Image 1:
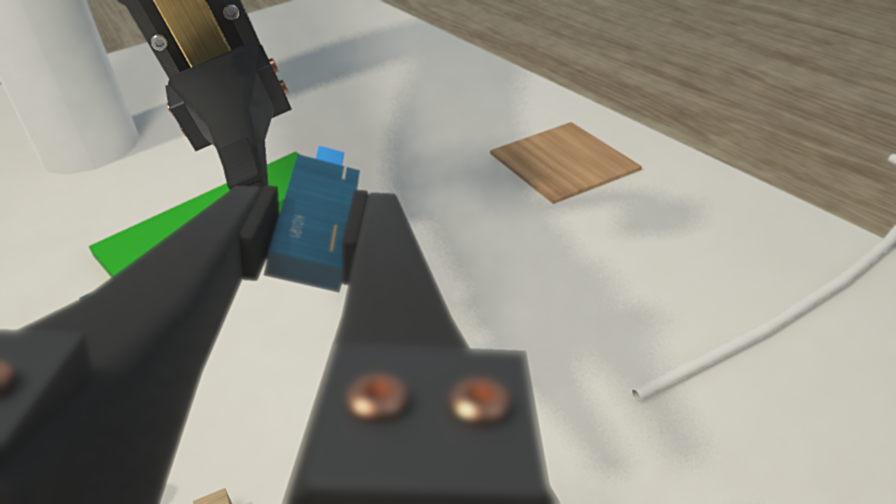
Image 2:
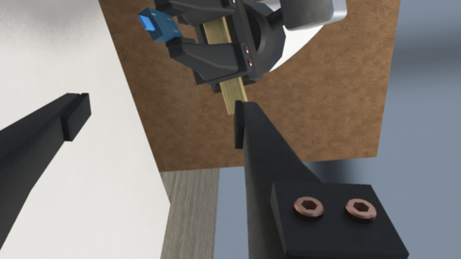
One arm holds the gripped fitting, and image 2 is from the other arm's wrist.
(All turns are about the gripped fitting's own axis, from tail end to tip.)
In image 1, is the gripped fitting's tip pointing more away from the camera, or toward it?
Away
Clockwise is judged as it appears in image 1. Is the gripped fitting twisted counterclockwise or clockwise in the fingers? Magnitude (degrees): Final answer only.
Clockwise, 14 deg
